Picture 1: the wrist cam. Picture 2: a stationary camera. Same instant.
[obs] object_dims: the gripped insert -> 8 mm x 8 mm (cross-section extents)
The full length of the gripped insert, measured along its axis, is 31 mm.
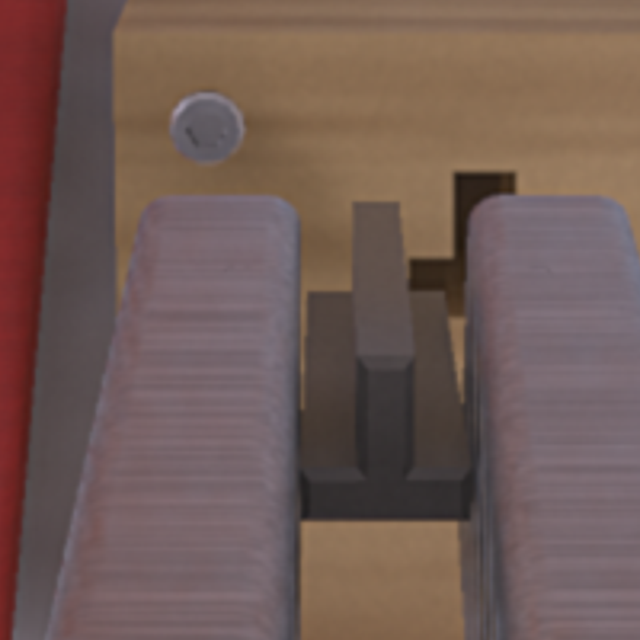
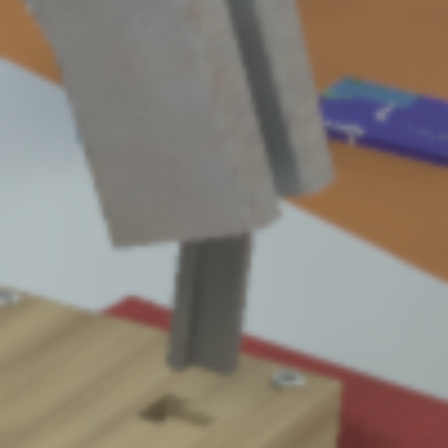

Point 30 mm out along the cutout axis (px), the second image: (199, 201)
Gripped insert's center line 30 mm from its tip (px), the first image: (385, 434)
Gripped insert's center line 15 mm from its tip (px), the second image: (218, 263)
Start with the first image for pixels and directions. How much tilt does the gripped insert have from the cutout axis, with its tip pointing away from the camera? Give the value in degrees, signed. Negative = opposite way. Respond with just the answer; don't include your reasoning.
2
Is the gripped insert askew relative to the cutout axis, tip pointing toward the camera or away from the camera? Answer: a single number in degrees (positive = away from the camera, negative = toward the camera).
2
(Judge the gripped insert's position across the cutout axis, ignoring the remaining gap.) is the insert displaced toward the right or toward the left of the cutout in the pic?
toward the left
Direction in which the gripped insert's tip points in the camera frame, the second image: [-0.08, 0.93, 0.37]
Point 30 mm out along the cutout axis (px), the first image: (521, 419)
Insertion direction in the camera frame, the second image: [-0.05, 0.93, 0.35]
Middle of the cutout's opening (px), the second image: (181, 413)
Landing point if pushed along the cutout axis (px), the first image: (374, 246)
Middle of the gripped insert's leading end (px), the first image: (375, 267)
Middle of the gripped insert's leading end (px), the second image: (206, 367)
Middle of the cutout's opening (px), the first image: (484, 245)
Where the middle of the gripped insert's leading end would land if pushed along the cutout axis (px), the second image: (203, 396)
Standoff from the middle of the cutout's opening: 4.2 mm
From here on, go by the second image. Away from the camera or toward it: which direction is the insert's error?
Away from the camera.
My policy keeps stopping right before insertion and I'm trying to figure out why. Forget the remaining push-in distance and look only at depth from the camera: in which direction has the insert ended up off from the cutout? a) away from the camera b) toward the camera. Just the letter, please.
a
